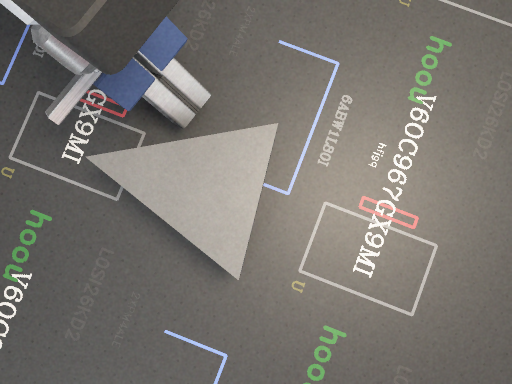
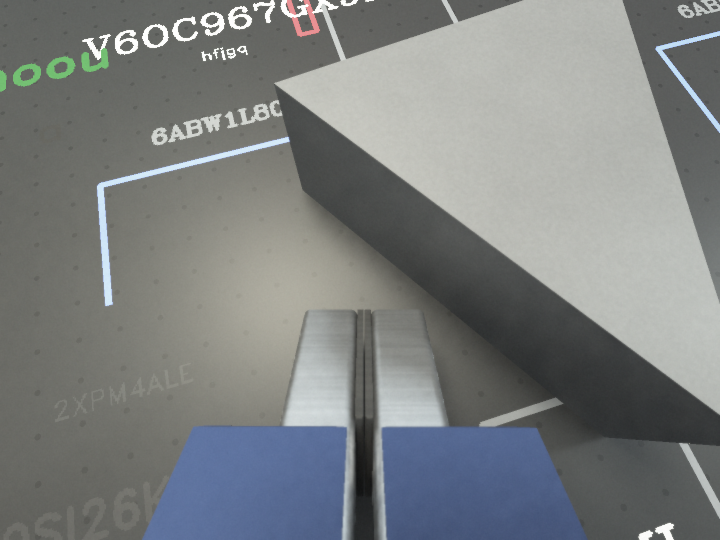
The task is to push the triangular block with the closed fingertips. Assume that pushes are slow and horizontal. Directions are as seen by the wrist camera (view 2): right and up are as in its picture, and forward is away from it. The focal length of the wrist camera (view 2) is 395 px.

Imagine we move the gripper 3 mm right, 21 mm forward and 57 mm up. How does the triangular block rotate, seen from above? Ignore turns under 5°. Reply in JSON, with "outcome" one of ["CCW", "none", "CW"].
{"outcome": "CW"}
